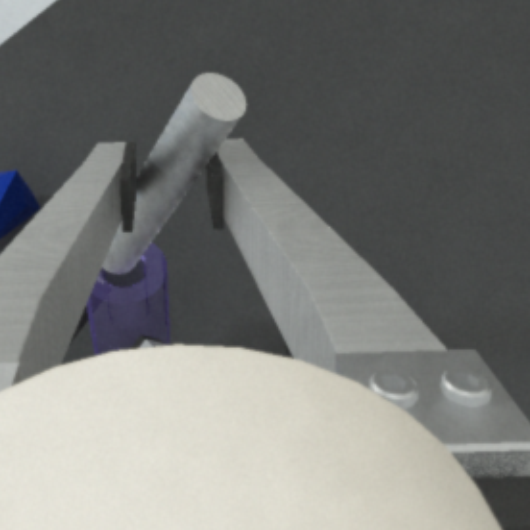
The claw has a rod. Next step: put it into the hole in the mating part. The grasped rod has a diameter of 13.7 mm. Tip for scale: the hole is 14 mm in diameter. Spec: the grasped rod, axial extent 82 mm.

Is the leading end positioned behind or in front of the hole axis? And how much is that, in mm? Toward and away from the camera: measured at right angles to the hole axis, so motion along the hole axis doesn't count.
4 mm in front
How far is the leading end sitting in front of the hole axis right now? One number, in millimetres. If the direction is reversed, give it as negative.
+4
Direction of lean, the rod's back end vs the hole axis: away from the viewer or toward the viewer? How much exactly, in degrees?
16 degrees toward
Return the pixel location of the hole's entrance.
[124, 268]
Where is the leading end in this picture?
[116, 253]
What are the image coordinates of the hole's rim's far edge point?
[122, 252]
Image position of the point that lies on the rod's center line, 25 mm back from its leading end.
[141, 215]
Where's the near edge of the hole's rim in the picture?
[126, 285]
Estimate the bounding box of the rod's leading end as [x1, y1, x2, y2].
[95, 234, 137, 274]
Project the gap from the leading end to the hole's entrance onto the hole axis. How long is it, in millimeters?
12 mm
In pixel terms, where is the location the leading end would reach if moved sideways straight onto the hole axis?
[122, 244]
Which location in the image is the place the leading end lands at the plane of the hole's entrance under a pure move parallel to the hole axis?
[118, 277]
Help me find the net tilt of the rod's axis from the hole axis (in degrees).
25
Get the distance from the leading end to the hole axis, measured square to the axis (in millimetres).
4
